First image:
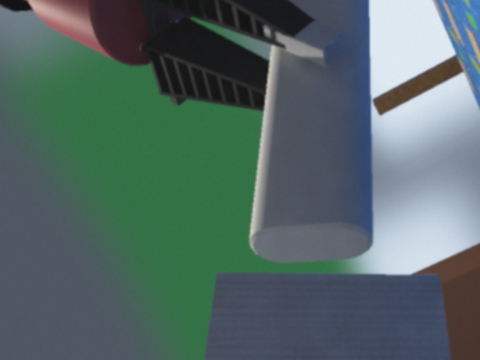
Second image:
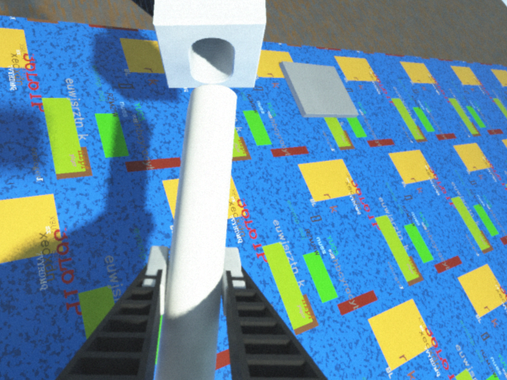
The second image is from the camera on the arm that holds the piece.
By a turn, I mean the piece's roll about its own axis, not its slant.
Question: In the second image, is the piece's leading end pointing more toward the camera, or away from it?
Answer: Away
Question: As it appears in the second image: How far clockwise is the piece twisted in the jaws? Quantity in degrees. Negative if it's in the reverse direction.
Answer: 5.8
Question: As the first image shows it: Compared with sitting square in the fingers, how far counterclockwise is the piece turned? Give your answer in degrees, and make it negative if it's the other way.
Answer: 5.8
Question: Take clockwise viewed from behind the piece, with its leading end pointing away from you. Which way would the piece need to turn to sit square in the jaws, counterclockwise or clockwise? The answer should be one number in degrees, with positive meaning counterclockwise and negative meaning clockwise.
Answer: 5.8
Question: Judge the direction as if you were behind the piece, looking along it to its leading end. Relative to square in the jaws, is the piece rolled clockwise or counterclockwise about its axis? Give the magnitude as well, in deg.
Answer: Clockwise, 5.8°
